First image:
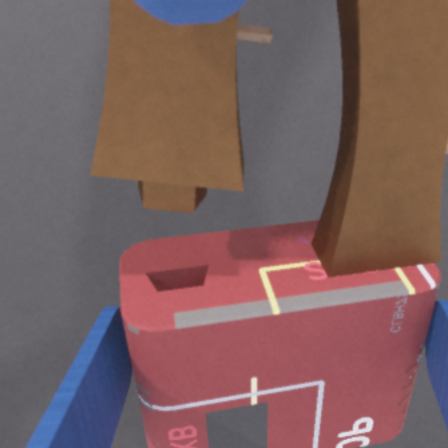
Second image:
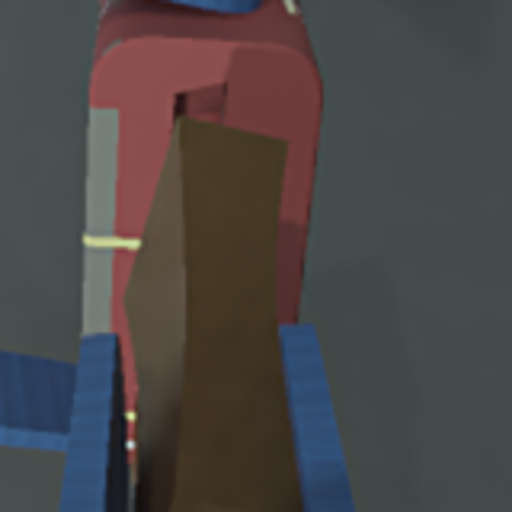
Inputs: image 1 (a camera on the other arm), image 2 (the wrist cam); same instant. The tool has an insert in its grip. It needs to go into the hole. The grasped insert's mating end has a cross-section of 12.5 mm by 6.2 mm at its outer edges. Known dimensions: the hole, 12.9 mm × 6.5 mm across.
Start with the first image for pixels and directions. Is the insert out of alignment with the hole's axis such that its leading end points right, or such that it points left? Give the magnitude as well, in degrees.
left, 7°

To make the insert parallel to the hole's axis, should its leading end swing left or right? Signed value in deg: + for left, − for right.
-7

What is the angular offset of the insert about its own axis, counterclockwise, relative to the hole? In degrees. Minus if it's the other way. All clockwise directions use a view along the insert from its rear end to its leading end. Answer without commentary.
-11

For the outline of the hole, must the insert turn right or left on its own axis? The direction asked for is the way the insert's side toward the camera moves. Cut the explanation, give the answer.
right

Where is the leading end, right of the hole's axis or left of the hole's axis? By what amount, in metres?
0.0000 m

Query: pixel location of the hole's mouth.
[178, 278]

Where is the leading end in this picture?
[170, 202]

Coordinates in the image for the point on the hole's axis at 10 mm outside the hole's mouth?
[174, 237]

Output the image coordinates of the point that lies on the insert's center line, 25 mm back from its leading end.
[175, 61]

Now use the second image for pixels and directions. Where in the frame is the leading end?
[201, 188]

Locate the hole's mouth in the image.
[197, 128]

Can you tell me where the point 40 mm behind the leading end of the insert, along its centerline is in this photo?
[206, 428]

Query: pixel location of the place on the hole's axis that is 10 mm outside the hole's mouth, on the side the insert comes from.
[199, 161]

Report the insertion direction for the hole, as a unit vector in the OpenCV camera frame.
[-0.02, -0.46, 0.89]

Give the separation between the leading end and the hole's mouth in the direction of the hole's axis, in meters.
0.0176 m

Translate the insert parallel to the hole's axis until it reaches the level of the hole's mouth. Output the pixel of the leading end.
[198, 128]

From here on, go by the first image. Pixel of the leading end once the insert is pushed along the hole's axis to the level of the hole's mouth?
[179, 278]
